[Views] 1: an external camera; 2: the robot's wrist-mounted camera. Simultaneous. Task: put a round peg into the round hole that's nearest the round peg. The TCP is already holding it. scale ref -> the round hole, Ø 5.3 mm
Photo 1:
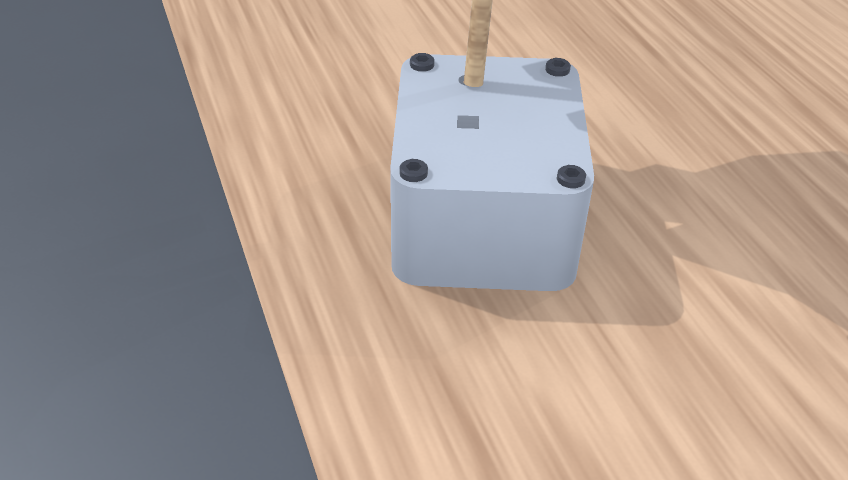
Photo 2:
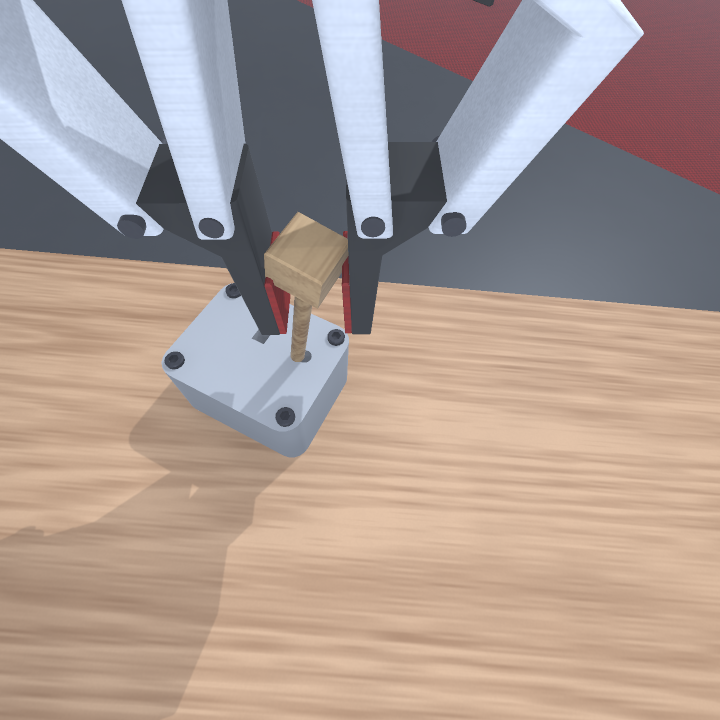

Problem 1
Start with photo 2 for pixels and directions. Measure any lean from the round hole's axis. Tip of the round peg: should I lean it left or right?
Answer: Right.
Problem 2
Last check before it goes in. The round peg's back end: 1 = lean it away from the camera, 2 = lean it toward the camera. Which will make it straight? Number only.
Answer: 1
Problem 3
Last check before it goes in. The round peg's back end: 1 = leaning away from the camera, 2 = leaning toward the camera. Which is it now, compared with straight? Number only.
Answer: 2
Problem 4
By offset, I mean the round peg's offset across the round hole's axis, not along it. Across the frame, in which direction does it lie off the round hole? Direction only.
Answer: left
